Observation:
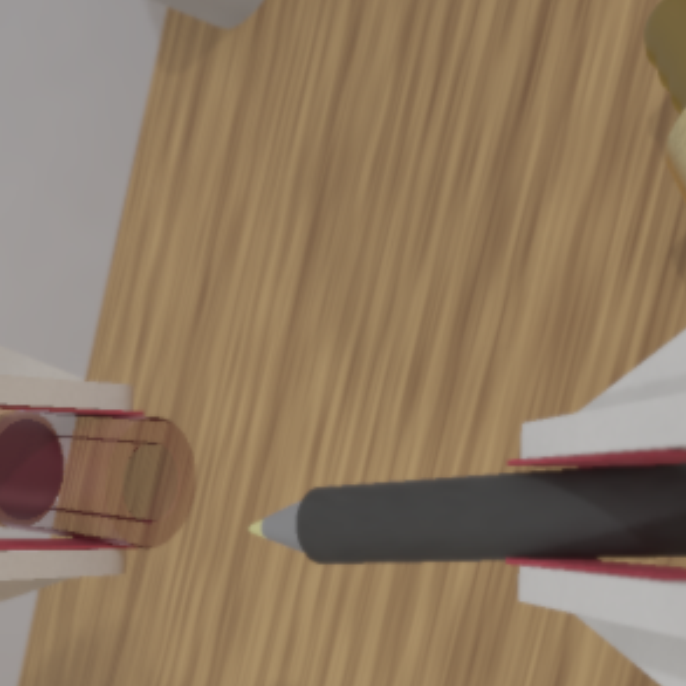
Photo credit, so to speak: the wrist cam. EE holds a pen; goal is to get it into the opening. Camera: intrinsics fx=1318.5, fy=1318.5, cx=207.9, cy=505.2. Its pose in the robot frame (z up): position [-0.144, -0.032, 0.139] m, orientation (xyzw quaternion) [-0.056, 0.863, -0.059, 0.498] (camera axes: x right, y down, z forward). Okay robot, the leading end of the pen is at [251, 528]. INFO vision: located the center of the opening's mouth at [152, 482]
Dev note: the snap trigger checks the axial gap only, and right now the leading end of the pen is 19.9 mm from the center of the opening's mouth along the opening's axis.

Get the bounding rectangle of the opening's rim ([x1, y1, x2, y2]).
[123, 442, 179, 522]

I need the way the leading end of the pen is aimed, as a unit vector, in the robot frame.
[0.96, 0.12, 0.24]

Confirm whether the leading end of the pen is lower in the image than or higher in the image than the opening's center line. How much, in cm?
0.45 cm lower

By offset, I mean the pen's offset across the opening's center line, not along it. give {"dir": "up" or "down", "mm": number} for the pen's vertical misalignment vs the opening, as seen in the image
{"dir": "down", "mm": 4.5}

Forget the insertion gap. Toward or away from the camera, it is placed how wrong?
Too much toward the camera

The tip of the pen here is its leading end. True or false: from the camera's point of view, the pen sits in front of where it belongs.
True

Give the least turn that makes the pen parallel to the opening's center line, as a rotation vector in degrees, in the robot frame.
[2, -6, -7]

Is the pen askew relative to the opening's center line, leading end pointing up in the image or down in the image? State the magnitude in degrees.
7.3 deg down

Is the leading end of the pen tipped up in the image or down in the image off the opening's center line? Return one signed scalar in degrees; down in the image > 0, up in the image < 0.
7.3

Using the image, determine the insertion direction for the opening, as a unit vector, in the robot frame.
[0.94, 0.00, 0.34]

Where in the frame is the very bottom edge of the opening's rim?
[147, 523]

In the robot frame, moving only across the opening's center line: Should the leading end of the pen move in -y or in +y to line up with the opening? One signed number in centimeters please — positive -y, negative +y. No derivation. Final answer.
0.46

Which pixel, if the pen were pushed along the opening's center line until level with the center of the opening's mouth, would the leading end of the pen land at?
[137, 514]

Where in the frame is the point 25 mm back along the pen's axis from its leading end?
[413, 521]

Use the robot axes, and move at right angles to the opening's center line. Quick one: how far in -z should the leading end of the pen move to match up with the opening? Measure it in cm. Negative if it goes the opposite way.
0.17

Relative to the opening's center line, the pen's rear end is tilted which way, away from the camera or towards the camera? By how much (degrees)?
5.2 deg towards

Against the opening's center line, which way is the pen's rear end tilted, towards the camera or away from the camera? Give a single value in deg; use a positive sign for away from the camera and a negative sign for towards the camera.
-5.2
